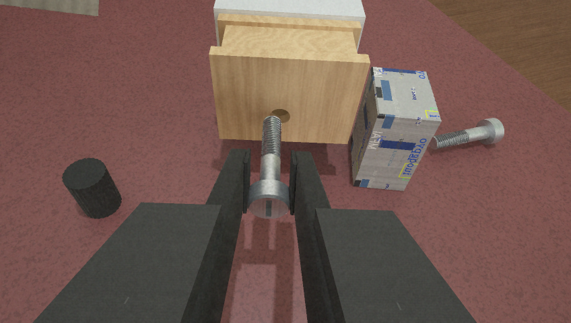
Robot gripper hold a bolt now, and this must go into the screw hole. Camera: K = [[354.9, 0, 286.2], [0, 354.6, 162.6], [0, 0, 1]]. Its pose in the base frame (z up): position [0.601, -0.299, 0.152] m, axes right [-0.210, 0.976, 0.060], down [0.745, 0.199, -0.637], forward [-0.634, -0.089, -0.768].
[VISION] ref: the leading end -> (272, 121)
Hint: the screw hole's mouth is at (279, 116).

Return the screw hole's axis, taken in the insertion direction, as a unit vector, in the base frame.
[-0.98, -0.21, 0.00]
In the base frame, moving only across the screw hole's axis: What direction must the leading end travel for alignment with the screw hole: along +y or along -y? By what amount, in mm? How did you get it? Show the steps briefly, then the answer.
Move right ≈ 3.2 mm, along [-0.21, 0.98, 0.02]
Move farther from the camera ≈ 3.6 mm, along [0.00, 0.02, -1.00]
y: 3.2 × 0.98 + 3.6 × 0.02 = 3.2 mm
So: 3.2 mm +y
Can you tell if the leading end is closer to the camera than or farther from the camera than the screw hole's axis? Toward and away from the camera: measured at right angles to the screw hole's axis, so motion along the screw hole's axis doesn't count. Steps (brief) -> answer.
Leading end at (272, 121), screw hole at (279, 116)
Gap along the axis ≈ 7.3 mm
Pushed straight in, it lands at (272, 110)
Its miss has a component of 6.0 px closer to the camera
Scale that way ≈ 1.68 px/mm
Offset = 6.0 / 1.68 = 3.6 mm
So: closer
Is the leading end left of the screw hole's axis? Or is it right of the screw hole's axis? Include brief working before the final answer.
Leading end at (272, 121), screw hole at (279, 116)
Gap along the axis ≈ 7.3 mm
Pushed straight in, it lands at (272, 110)
Its miss has a component of 7.3 px left
Scale that way ≈ 2.25 px/mm
Offset = 7.3 / 2.25 = 3.2 mm
So: left
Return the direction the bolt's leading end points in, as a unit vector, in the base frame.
[-0.98, -0.21, 0.00]
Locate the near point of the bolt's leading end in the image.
(272, 115)
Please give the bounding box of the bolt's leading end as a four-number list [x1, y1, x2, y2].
[263, 115, 281, 128]
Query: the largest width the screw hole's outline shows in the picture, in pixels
21
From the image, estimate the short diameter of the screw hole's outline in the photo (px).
15
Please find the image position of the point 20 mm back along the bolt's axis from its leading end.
(270, 157)
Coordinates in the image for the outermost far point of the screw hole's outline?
(279, 124)
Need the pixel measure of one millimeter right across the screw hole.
2.2
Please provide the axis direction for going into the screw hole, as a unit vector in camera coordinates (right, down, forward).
[0.00, -0.77, 0.64]
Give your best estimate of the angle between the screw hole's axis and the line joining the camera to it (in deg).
43
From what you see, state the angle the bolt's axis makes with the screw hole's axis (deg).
0
